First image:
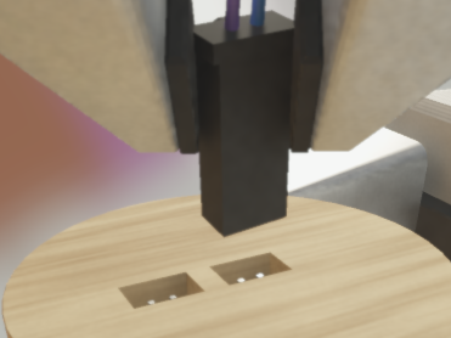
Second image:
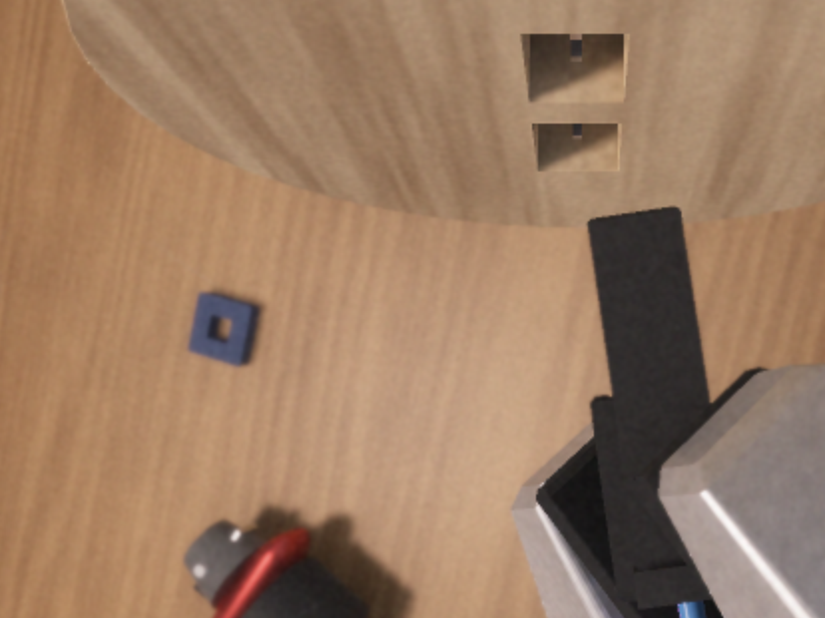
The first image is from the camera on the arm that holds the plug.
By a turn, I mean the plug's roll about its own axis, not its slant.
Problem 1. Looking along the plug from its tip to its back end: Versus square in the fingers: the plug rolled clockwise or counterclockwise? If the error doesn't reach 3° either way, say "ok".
clockwise
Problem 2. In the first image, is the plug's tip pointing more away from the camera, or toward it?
away
